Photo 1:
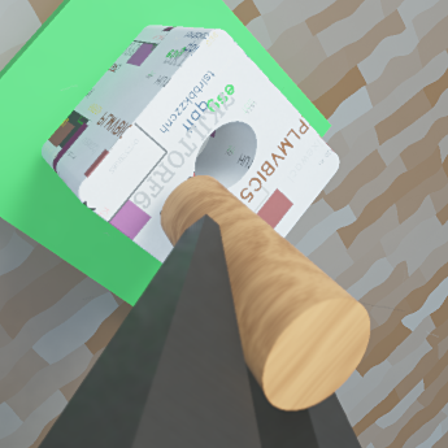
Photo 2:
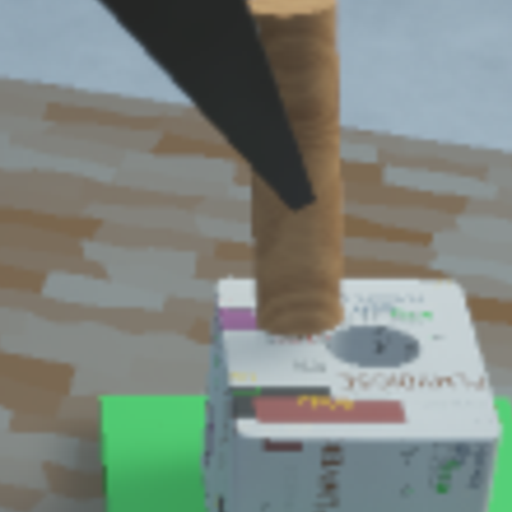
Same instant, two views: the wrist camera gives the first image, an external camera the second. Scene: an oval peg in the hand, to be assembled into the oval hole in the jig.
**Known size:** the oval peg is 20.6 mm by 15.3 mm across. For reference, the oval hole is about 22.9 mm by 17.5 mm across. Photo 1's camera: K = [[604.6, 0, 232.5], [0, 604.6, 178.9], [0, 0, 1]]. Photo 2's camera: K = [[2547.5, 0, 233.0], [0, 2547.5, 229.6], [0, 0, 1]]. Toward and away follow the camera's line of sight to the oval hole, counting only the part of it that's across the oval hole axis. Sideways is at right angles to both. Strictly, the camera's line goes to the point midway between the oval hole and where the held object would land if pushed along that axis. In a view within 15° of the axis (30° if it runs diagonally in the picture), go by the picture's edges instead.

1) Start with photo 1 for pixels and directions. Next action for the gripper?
Swing the oval peg's tail end 4.4 degrees toward the top of the picture and 8.0 degrees further from the camera, pivoting on its leading end. Shift the oval peg 0.0174 m toward the top of the picture and 0.0046 m further from the camera. Then slide it straight in.

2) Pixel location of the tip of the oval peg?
[192, 207]

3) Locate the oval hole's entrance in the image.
[226, 156]

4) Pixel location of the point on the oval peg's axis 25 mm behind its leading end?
[217, 237]

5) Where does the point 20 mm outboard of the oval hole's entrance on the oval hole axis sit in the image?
[260, 172]

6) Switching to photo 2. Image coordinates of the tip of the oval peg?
[299, 321]

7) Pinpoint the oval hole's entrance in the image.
[373, 346]

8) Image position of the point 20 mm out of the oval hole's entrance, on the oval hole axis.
[382, 276]

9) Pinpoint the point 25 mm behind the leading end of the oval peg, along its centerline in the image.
[297, 225]

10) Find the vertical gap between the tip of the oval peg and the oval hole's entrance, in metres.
0.0061 m

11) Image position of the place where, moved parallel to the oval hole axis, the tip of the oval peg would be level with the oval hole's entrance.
[297, 342]

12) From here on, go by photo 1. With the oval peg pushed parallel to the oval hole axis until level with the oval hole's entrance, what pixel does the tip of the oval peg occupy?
[183, 201]

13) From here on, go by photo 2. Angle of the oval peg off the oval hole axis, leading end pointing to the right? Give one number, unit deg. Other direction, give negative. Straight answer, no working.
6.9

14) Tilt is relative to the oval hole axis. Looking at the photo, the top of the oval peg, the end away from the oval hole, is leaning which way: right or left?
left
